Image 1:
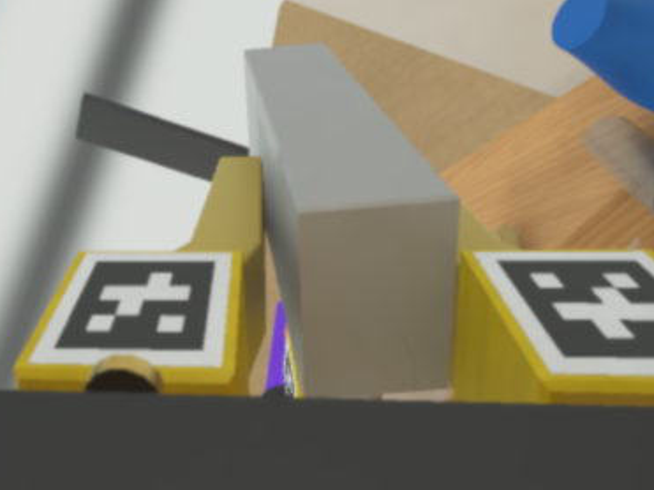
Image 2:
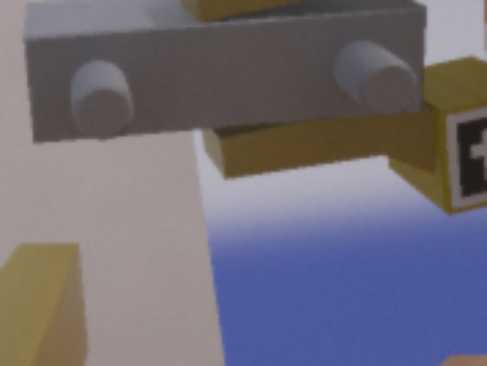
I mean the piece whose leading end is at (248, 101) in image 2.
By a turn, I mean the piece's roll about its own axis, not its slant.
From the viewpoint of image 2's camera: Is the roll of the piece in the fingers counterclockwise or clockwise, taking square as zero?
Clockwise
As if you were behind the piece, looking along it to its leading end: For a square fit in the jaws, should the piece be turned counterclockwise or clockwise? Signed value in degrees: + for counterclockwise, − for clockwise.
-7
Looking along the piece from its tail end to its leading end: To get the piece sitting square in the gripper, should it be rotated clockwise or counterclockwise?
Clockwise
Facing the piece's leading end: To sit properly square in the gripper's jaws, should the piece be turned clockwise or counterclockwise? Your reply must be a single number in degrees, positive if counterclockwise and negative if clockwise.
+7
